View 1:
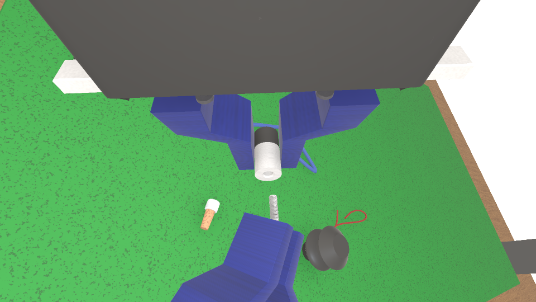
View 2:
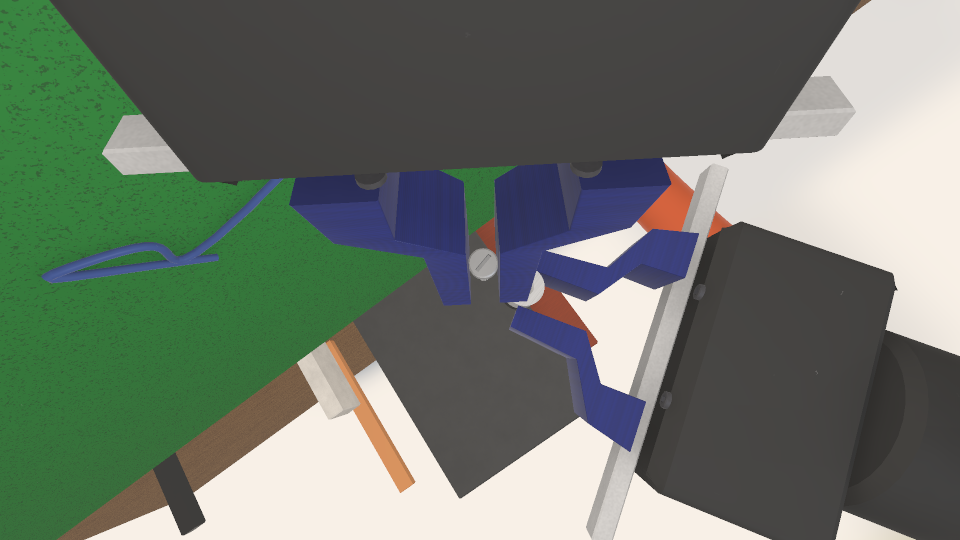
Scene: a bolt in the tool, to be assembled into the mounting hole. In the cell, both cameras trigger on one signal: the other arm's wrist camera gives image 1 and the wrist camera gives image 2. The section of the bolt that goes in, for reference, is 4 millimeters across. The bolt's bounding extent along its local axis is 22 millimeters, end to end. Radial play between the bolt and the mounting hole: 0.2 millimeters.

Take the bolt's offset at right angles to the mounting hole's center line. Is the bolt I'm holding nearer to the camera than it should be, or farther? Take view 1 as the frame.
It's farther than it should be.
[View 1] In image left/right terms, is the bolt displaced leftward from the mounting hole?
No
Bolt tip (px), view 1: [272, 196]
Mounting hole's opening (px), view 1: [268, 174]
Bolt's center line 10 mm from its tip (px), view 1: [274, 216]
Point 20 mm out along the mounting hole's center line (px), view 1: [270, 217]
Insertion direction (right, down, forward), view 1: [-0.05, -0.82, 0.57]
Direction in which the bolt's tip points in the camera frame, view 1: [-0.06, -0.83, 0.56]
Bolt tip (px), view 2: [483, 274]
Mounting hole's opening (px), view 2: [524, 286]
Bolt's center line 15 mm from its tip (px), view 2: [483, 266]
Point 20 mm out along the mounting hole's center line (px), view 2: [532, 278]
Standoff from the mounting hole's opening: 4.8 mm
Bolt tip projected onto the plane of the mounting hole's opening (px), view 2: [483, 276]
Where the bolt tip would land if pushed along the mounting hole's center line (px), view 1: [272, 187]
